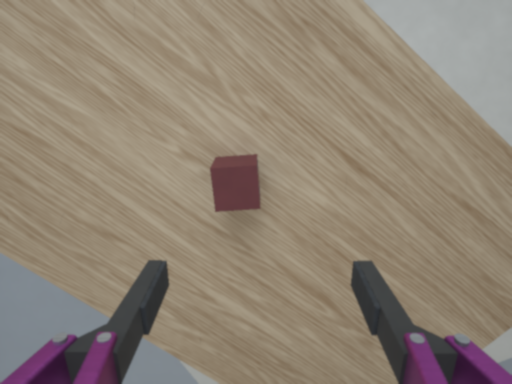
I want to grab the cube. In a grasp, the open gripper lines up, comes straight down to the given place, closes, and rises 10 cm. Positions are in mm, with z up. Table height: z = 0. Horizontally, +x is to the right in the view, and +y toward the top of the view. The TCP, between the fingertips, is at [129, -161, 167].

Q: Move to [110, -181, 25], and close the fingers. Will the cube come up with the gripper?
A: Yes
